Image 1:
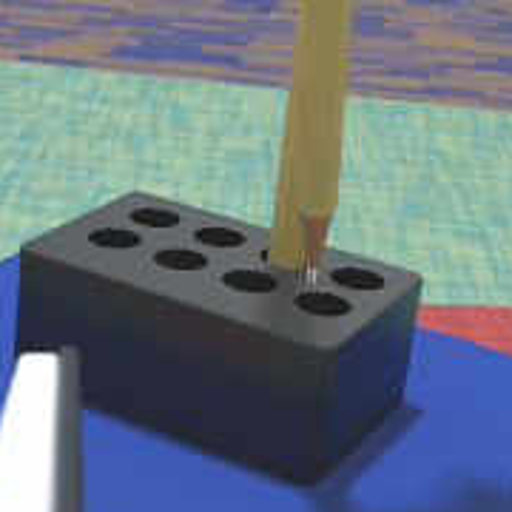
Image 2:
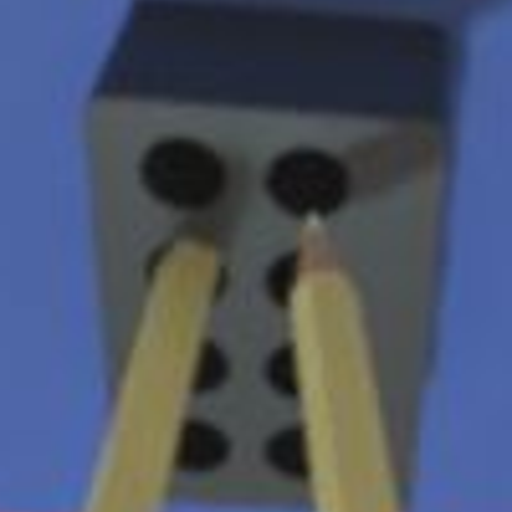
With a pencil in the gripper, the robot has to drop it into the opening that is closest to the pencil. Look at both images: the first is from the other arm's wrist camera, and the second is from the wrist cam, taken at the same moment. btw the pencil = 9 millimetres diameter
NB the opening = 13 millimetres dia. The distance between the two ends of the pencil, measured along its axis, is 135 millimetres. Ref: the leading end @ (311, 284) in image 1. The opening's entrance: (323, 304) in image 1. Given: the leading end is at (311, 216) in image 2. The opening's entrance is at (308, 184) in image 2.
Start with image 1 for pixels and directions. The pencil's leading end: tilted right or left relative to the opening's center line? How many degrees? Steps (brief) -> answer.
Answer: Leading end at (311, 284)
50 mm back along its center line: (324, 75)
If it were straight, that would be at (341, 63)
The difference has a component of 14.9 px left
At about 4.93 px/mm, that's 14.9 / 4.93 = 3.0 mm
Its back end leans asin(3.0 / 50) = 3° that way, so its leading end points right
Final answer: Right, 3°
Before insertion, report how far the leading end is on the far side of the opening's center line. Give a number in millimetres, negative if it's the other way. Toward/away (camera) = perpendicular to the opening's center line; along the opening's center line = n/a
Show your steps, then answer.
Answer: Image 1: leading end at (311, 284), opening at (323, 304)
Image 2: leading end at (311, 216), opening at (308, 184)
Let g be the gap along the axis, d the offset away from image 1's camera, and s the offset to the right in image 1
s ≈ -3.1 mm
In image 1 it looks 3.9 mm out along the axis: 0.91 g + 0.4 d = 3.9
In image 2 it looks 1.3 mm across the axis (right is positive): -0.87 d - 0.49 s = 1.3
Solving: g = 4.2 mm, d = 0.3 mm
Final answer: +0.3
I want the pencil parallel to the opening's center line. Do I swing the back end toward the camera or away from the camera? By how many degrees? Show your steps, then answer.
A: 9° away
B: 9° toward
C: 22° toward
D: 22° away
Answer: If it were straight, the pencil would be seen about 67° from end-on
It's seen about 58° from end-on
Its back end leans 67 - 58 = 9° toward the camera, so its leading end points away from the camera
Final answer: A
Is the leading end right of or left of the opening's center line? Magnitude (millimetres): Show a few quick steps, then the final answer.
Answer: Leading end at (311, 284), opening at (323, 304)
Gap along the axis ≈ 4.2 mm
Pushed straight in, it lands at (309, 301)
Its miss has a component of 14.0 px left
Scale that way ≈ 4.56 px/mm
Offset = 14.0 / 4.56 = 3.1 mm
Final answer: Left, 3.1 mm
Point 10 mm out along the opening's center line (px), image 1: (328, 262)
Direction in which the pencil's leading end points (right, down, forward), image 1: [0.01, 0.85, 0.53]
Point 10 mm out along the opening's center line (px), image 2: (301, 221)
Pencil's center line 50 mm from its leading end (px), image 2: (348, 451)
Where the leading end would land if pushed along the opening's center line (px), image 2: (313, 201)
